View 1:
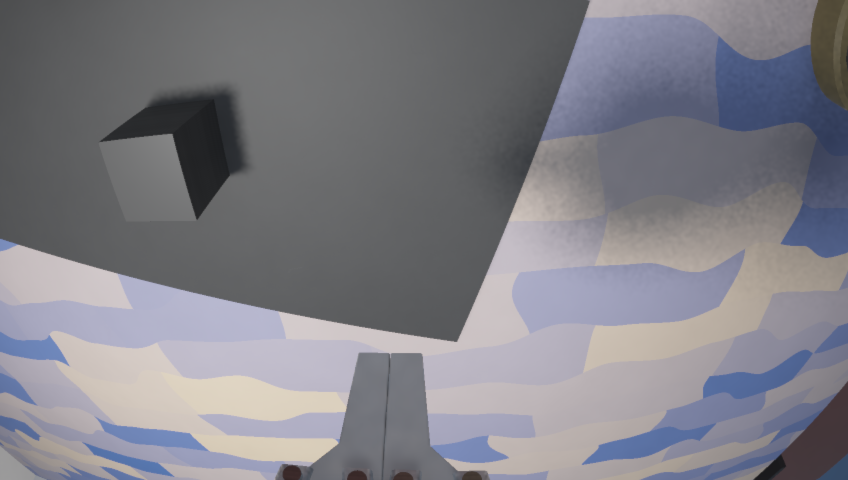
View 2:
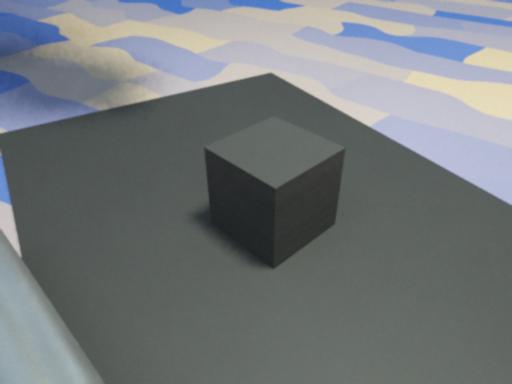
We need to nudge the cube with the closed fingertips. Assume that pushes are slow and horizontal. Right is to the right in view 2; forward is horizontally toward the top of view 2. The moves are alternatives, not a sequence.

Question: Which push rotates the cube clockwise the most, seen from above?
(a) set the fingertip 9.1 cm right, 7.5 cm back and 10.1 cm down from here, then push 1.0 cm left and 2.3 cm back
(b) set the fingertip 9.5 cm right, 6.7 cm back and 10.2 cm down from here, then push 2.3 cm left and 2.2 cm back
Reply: (a)

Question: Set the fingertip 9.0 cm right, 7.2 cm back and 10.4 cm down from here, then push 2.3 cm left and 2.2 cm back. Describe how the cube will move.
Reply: It slides along with almost no turn.

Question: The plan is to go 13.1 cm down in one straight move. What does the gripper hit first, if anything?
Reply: The table

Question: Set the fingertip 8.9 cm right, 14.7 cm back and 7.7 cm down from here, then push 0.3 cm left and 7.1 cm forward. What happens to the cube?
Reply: It slides, and turns counterclockwise by about 40° (seen from above).

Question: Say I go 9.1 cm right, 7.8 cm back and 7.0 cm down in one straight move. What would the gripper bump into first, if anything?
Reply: Nothing

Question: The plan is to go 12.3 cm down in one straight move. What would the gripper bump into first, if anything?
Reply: The table
